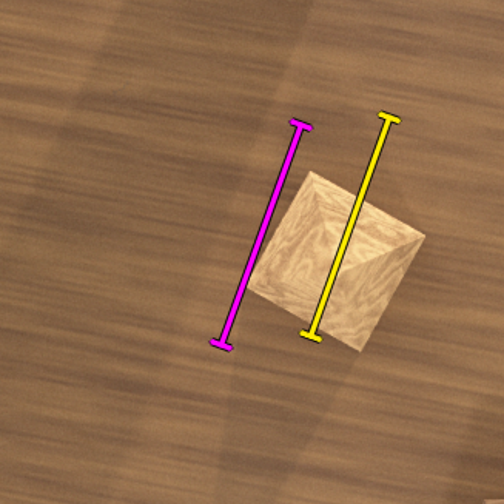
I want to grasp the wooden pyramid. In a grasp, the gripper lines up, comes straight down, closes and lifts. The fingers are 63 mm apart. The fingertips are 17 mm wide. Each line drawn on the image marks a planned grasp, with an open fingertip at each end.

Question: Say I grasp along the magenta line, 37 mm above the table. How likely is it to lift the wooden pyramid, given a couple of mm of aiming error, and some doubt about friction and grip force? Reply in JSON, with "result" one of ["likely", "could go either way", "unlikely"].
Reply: {"result": "unlikely"}
